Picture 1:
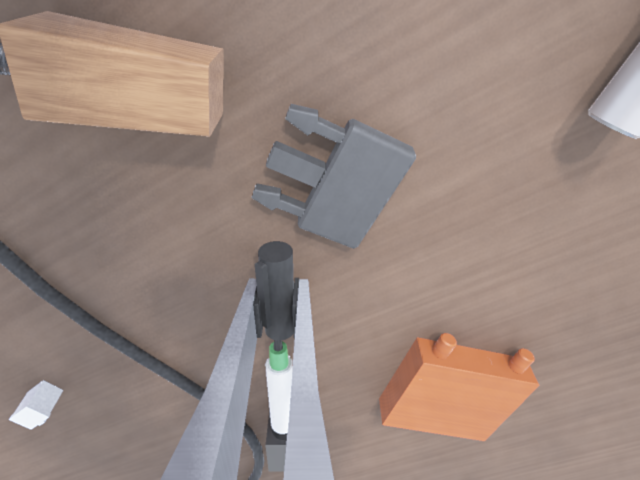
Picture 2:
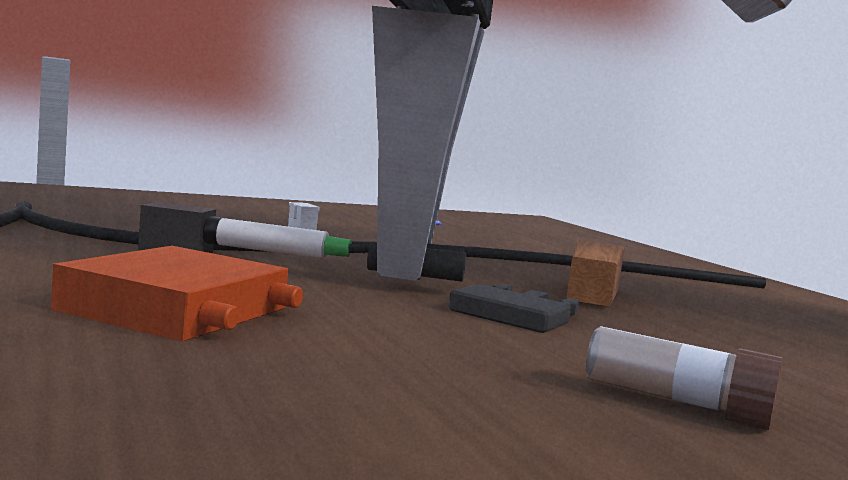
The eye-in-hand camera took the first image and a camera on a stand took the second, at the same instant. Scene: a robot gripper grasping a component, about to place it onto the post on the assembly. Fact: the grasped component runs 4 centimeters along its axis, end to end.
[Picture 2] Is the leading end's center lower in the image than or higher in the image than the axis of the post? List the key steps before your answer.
Leading end at (369, 255), post at (365, 250)
Gap along the axis ≈ 2.4 mm
Pushed straight on, it lands at (364, 254)
Its miss has a component of 4.5 px down in the image
Scale that way ≈ 2.36 px/mm
Offset = 4.5 / 2.36 = 1.9 mm
Answer: lower

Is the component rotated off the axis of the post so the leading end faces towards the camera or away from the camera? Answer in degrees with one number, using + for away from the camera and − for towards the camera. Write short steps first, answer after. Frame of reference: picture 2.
If it were straight, the component would be seen about 80° from end-on
It's seen about 80° from end-on
Its rear end leans 80 - 80 = 0°
Answer: 0
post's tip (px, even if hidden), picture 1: (277, 336)
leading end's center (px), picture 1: (280, 329)
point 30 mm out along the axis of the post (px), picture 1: (273, 281)
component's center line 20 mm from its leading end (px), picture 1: (278, 293)
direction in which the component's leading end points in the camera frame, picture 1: [-0.02, 0.80, 0.59]
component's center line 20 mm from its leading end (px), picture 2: (416, 261)
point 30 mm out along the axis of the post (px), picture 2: (435, 259)
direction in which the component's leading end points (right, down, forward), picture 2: [-0.99, -0.12, 0.11]
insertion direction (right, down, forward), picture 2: [-0.99, -0.13, 0.11]
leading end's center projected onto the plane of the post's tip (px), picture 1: (280, 333)

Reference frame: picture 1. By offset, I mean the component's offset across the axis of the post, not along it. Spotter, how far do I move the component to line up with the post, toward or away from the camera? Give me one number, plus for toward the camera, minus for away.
+1.6 mm

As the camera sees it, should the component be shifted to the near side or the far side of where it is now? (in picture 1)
the near side
